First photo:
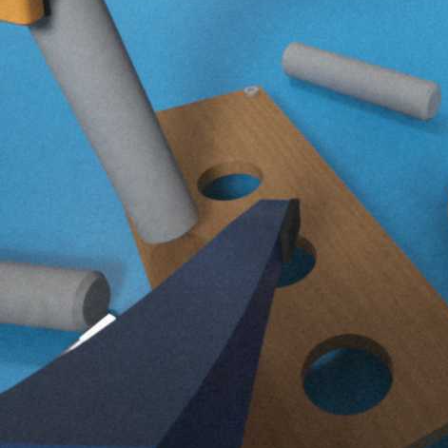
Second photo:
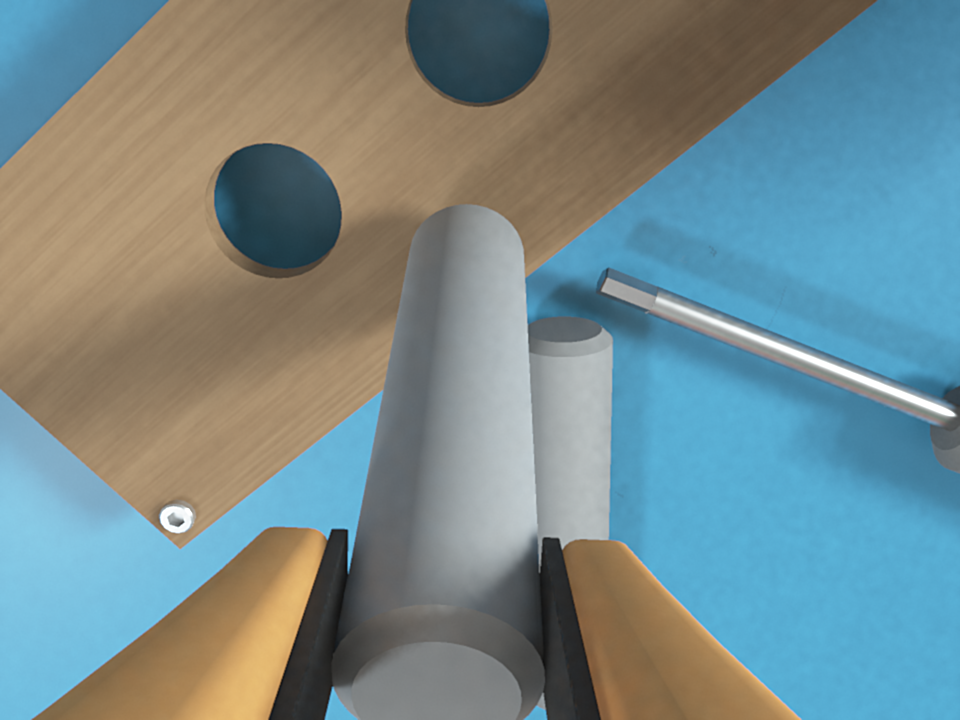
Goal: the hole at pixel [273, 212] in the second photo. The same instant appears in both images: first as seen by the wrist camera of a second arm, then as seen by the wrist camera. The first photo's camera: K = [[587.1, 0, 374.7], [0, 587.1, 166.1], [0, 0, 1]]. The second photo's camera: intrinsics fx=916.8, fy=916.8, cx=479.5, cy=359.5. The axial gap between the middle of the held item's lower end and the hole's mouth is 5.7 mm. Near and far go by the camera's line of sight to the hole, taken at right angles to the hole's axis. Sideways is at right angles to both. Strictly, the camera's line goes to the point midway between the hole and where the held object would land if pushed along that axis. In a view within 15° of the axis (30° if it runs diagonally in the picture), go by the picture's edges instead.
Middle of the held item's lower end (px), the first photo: [171, 227]
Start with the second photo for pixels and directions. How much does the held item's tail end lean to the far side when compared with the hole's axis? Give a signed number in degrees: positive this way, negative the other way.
+10.0
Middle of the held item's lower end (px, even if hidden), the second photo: [467, 252]
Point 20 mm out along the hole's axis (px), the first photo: [220, 131]
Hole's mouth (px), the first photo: [230, 180]
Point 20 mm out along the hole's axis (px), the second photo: [244, 243]
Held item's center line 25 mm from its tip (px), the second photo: [461, 332]
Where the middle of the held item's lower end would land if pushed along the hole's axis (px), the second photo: [467, 243]
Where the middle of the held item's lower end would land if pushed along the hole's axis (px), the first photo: [175, 241]
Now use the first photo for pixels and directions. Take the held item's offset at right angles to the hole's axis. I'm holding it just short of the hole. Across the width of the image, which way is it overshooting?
To the left.
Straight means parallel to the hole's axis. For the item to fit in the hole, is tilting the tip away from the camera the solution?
Yes
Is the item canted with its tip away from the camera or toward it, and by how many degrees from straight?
Tip toward the camera, 6.5°
